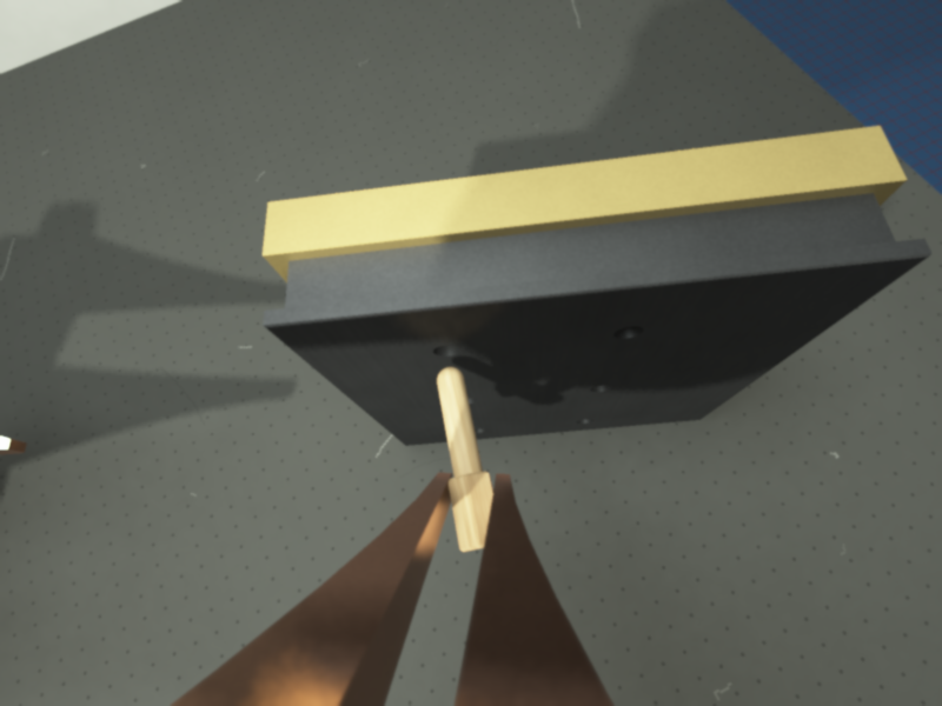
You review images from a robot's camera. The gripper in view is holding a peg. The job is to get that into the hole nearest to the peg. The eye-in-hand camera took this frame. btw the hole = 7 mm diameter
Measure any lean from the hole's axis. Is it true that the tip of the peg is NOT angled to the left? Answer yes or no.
no
